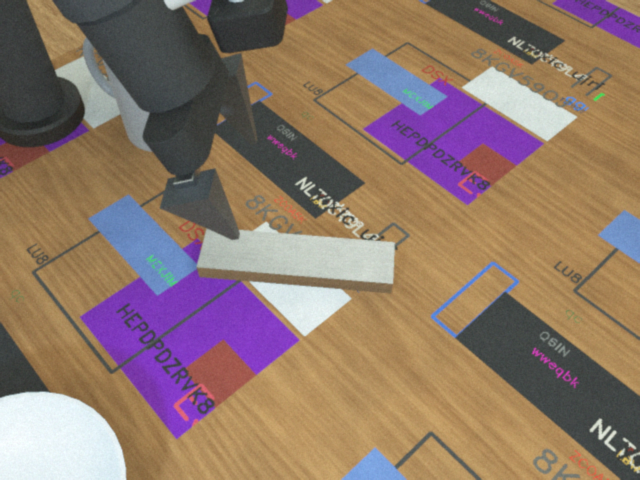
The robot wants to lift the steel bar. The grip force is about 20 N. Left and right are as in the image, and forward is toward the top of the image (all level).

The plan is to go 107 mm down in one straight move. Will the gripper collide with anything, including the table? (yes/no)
yes
